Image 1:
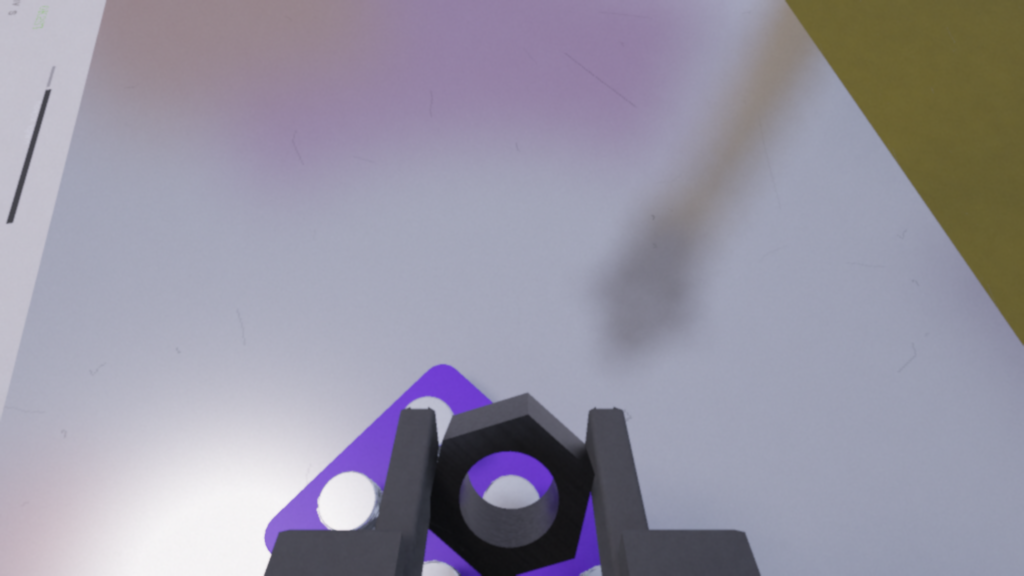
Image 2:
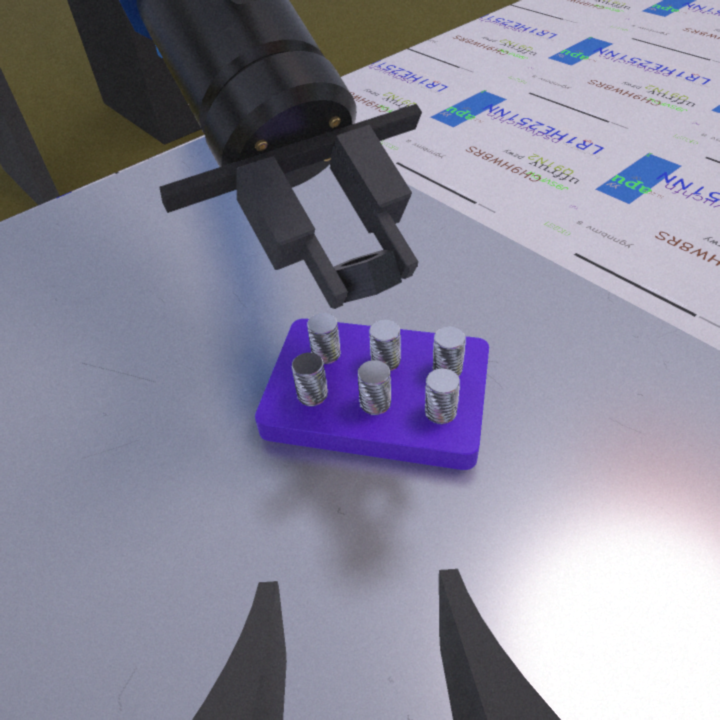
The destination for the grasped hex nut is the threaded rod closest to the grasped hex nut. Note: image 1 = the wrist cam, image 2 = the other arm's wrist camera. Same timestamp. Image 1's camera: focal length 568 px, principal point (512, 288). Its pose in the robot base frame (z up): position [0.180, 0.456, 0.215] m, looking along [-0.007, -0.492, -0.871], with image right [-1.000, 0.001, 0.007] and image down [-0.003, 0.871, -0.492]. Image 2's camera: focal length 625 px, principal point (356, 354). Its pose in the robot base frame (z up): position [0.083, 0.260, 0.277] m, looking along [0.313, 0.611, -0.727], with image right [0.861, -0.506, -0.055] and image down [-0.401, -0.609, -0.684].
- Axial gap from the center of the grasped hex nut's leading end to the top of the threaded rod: 49.7 mm
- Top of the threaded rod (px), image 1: (511, 504)
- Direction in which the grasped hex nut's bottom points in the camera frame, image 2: [0.31, 0.92, 0.25]
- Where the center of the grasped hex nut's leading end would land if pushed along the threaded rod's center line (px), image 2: (373, 370)
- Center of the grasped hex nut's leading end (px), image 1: (510, 466)
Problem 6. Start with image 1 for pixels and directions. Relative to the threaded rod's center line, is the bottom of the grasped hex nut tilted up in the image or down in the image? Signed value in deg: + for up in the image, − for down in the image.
+34
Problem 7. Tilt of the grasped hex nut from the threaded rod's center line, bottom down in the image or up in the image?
Up
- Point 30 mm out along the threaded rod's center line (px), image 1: (511, 482)
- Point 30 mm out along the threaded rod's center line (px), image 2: (371, 326)
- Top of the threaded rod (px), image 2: (373, 371)
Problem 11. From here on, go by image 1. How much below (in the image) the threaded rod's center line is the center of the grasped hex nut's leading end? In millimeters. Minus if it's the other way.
+0.8
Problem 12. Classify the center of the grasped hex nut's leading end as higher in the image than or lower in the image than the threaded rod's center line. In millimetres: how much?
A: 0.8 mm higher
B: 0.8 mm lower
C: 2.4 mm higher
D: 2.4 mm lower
B
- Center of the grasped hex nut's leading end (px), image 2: (369, 291)
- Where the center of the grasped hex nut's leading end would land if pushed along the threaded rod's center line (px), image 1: (509, 507)
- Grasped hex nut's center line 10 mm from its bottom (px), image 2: (362, 268)
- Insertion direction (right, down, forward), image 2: [0.05, 0.68, 0.73]
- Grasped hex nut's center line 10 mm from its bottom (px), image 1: (509, 490)
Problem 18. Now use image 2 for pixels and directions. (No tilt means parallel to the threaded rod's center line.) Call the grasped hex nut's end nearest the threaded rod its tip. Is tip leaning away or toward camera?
toward
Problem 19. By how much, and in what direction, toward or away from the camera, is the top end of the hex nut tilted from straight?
32° away from the camera
